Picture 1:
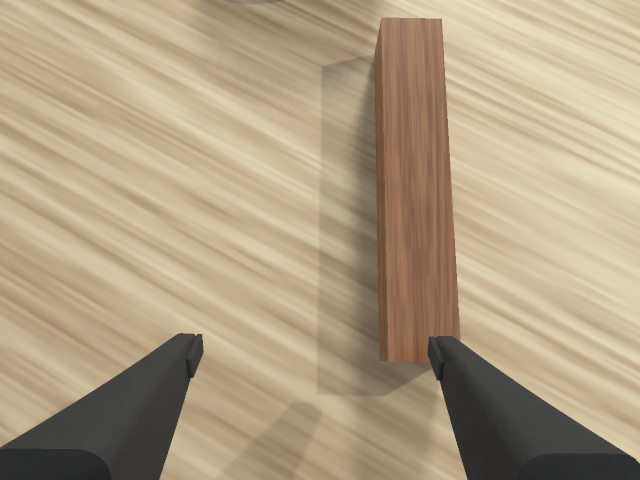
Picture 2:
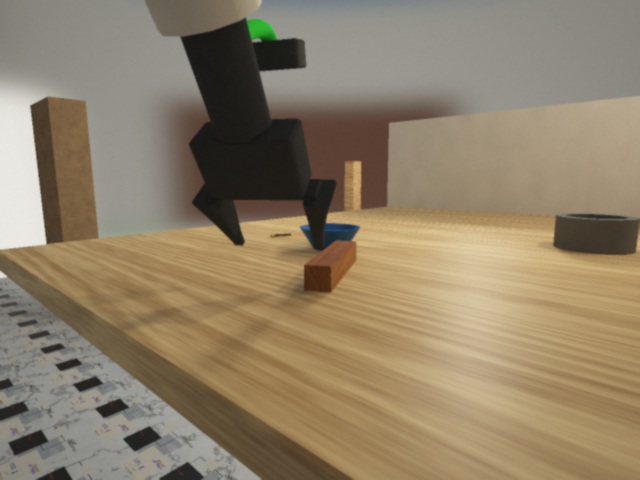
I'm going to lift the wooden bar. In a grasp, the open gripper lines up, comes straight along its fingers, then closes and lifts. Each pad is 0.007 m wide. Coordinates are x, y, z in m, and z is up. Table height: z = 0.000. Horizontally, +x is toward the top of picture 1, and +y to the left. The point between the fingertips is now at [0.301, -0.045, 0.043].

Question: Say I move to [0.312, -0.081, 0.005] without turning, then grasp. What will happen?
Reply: It's held firmly, and lifts cleanly.

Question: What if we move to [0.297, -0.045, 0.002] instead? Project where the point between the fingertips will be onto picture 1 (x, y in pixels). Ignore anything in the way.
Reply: [315, 355]

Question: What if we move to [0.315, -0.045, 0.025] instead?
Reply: [315, 305]

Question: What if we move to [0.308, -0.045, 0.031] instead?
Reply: [315, 323]
